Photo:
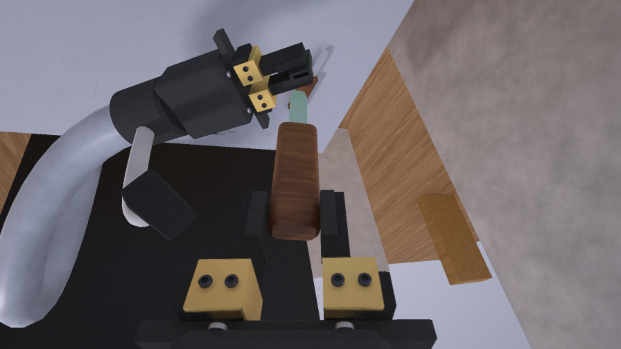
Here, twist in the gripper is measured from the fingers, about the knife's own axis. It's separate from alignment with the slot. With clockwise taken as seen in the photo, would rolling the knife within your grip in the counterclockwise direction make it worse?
No

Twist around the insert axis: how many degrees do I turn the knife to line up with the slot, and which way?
26°, counterclockwise

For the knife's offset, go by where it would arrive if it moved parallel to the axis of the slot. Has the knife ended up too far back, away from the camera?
No
